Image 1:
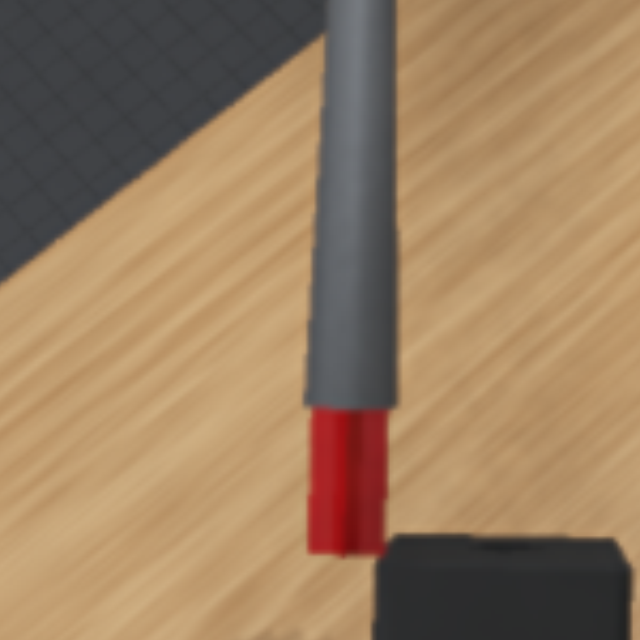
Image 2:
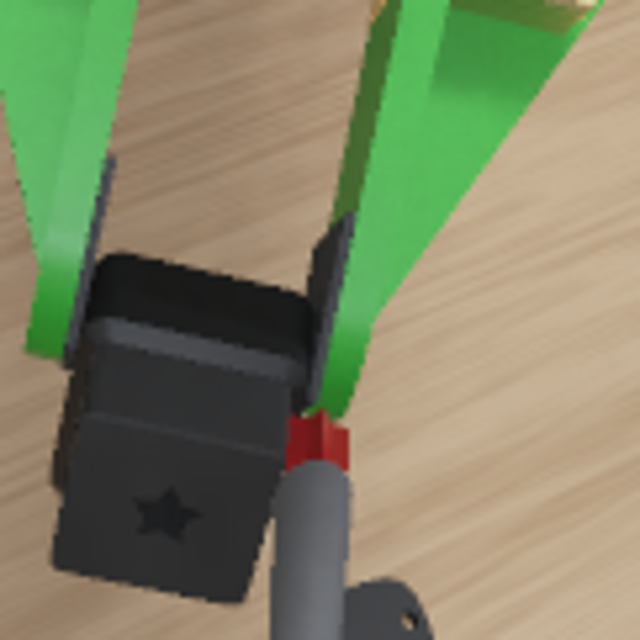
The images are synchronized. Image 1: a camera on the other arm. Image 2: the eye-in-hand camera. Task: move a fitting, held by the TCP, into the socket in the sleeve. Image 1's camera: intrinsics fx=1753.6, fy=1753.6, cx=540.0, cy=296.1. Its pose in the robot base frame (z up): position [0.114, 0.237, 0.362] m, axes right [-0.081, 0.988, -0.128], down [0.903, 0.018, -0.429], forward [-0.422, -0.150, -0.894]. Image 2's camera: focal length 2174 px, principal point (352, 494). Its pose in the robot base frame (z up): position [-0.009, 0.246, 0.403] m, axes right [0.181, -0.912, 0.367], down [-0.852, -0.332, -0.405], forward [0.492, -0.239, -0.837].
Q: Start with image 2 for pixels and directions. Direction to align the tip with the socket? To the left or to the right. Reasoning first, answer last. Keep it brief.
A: Tip at (316, 430), socket at (165, 515)
Gap along the axis ≈ 0.8 mm
Pushed straight in, it lands at (317, 424)
Its miss has a component of 141.8 px to the right
Scale that way ≈ 12.03 px/mm
Offset = 141.8 / 12.03 = 11.8 mm
=> Left

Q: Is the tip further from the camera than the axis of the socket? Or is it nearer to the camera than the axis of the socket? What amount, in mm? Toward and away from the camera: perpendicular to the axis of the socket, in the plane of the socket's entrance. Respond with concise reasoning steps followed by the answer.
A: Image 2: tip at (316, 430), socket at (165, 515)
Image 1: tip at (347, 553), socket at (504, 547)
Let g be the gap along the axis, d the offset away from image 2's camera, and s the offset to the right in image 2
s ≈ 11.8 mm
In image 2 it looks -8.6 mm out along the axis: 0.63 g + 0.77 d - 0.04 s = -8.6
In image 1 it looks -0.6 mm out along the axis: 0.99 g + 0.11 d - 0.02 s = -0.6
Solving: g = 0.9 mm, d = -11.3 mm
=> 11.3 mm nearer

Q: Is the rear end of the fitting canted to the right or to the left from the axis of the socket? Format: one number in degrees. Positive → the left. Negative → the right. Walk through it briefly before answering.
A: Tip at (316, 430)
20 mm back along its center line: (307, 590)
If it were straight, that would be at (307, 590)
The difference has a component of 0.0 px to the left
At about 13.46 px/mm, that's 0.0 / 13.46 = 0.0 mm
Its rear end leans asin(0.0 / 20) = 0° that way
=> 0
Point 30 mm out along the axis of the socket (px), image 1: (514, 130)
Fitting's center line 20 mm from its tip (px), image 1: (355, 243)
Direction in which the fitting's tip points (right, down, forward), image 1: [-0.02, 1.00, -0.03]
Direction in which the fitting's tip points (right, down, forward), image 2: [0.02, -0.62, 0.78]
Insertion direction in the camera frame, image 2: [0.02, -0.62, 0.78]
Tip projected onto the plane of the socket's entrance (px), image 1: (347, 566)

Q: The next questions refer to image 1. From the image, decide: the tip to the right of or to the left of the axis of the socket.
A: Left

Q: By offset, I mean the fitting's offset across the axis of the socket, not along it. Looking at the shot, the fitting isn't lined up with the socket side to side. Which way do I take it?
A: Right
